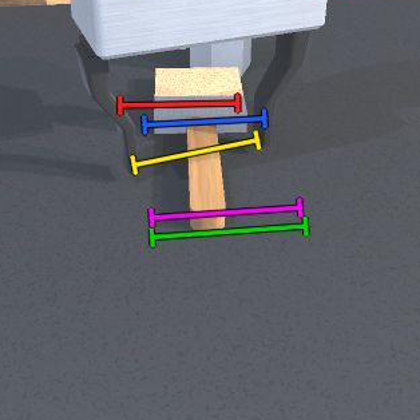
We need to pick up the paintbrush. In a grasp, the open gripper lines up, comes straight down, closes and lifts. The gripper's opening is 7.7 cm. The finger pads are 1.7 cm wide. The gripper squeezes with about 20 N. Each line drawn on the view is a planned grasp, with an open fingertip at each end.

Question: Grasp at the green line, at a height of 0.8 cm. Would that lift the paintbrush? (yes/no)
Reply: no
